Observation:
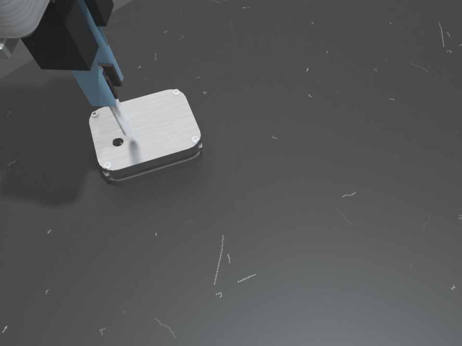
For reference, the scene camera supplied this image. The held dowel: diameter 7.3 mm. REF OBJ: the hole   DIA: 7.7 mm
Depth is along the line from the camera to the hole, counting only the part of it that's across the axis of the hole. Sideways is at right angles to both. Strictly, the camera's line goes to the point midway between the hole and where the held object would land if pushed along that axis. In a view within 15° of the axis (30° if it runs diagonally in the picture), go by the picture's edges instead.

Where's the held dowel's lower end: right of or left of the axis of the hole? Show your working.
Lower end at [130, 134], hole at [117, 141]
Gap along the axis ≈ 4.2 mm
Pushed straight in, it lands at [131, 138]
Its miss has a component of 13.7 px right
Scale that way ≈ 1.45 px/mm
Offset = 13.7 / 1.45 = 9.4 mm
So: right

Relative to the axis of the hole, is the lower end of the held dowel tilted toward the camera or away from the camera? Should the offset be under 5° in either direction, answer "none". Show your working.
If it were straight, the held dowel would be seen about 41° from end-on
It's seen about 39° from end-on
Its rear end leans 41 - 39 = 2° toward the camera, so its lower end points away from the camera
So: none

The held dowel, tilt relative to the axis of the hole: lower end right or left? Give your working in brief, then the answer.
Lower end at [130, 134]
30 mm back along its center line: [116, 108]
If it were straight, that would be at [119, 105]
The difference has a component of 4.2 px left
At about 1.6 px/mm, that's 4.2 / 1.6 = 2.6 mm
Its rear end leans asin(2.6 / 30) = 5° that way, so its lower end points right
So: right
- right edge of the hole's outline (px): [123, 140]
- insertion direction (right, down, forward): [0.03, 0.56, 0.83]
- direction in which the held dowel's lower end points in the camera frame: [0.09, 0.48, 0.87]
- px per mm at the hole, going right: 1.5
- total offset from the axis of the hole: 9.5 mm
